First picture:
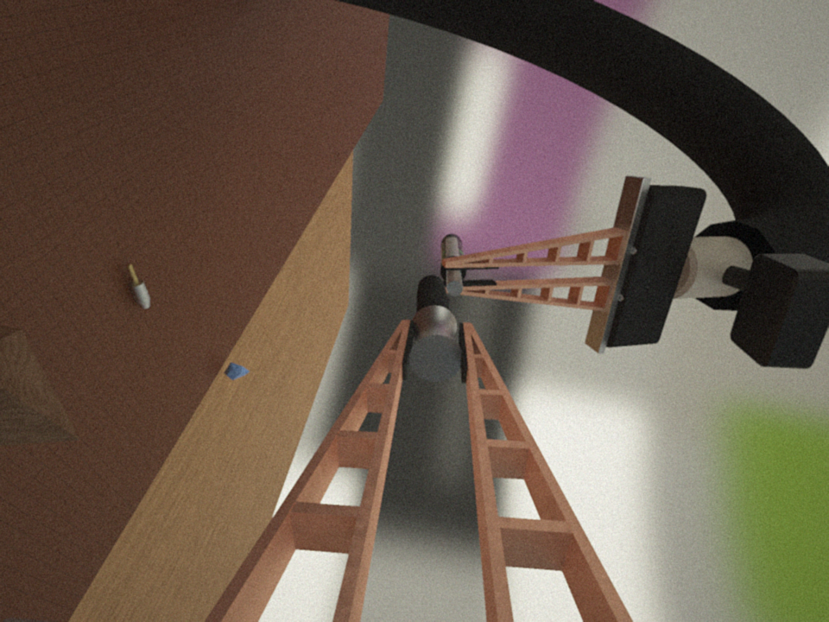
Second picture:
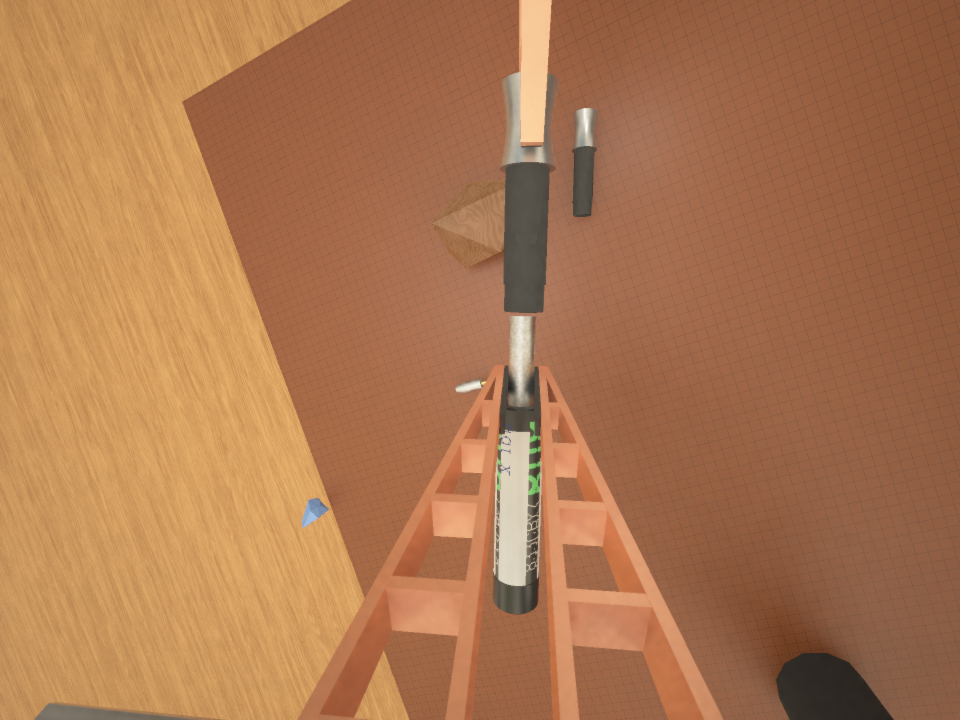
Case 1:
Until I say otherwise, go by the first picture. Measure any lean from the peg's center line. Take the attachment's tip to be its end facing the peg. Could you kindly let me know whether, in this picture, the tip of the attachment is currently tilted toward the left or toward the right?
The tip is tilted toward the left.
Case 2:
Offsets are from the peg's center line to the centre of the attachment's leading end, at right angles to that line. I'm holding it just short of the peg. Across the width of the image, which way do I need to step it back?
To the right.
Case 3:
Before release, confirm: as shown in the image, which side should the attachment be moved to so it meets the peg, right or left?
Right
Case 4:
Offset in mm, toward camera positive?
1.2 mm
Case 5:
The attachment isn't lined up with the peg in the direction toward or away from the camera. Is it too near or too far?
Too near
